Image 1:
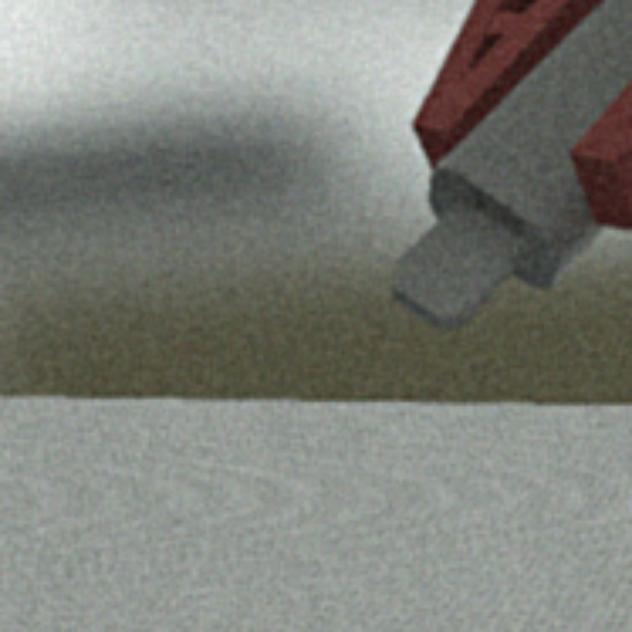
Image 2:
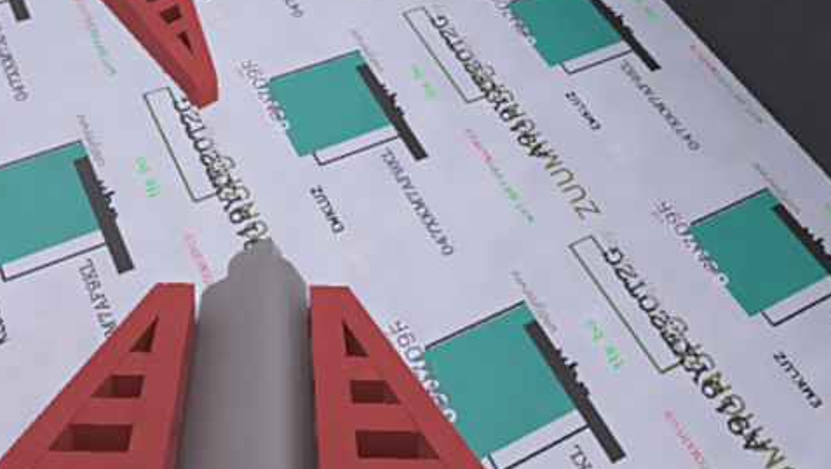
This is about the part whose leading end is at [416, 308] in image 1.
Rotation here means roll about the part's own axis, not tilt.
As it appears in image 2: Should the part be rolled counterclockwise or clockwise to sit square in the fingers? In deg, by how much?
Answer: clockwise, 31.9 deg
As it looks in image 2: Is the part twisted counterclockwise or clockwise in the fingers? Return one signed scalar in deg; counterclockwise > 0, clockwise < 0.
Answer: +31.9
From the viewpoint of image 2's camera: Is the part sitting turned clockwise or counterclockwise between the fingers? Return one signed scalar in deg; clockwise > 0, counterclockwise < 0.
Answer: -31.9
